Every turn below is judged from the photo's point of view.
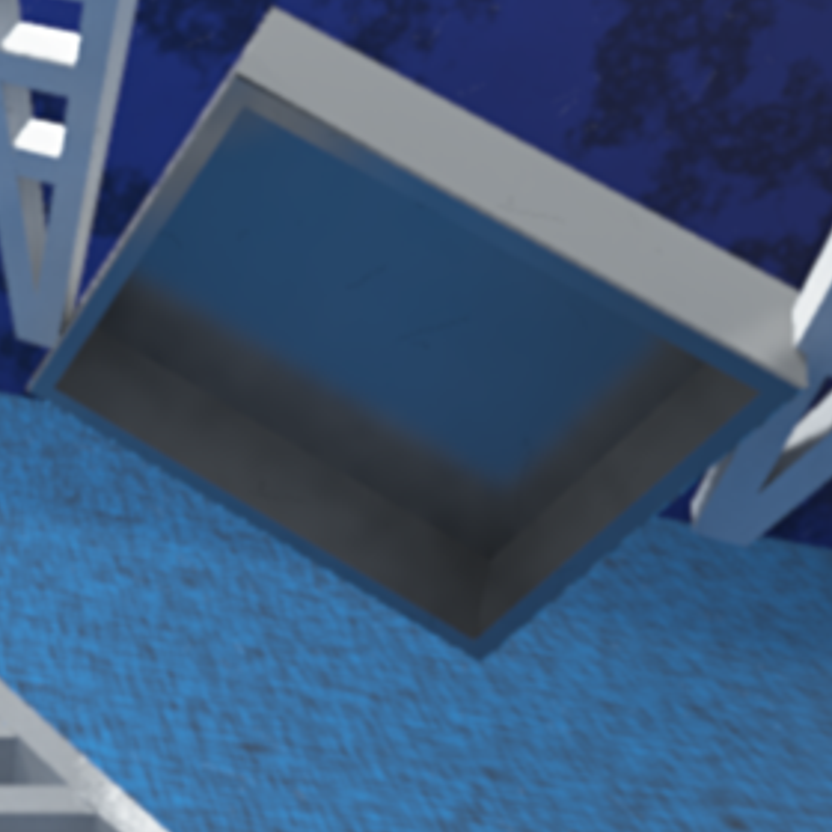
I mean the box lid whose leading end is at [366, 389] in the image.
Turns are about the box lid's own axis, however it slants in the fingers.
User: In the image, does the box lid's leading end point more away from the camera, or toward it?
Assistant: toward
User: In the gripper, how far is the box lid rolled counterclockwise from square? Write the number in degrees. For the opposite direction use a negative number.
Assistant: -18
